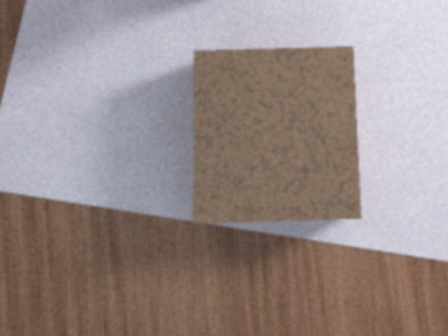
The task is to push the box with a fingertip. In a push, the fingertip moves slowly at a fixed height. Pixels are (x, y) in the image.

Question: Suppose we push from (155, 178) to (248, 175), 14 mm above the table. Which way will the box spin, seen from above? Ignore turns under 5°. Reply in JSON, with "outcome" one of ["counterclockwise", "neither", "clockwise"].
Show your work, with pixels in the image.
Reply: In the image, it goes mostly right.
The center of mass is at (276, 133).
The push's line passes below the center of mass.
Pushing right, below the center of mass, turns it counterclockwise.
Answer: {"outcome": "counterclockwise"}
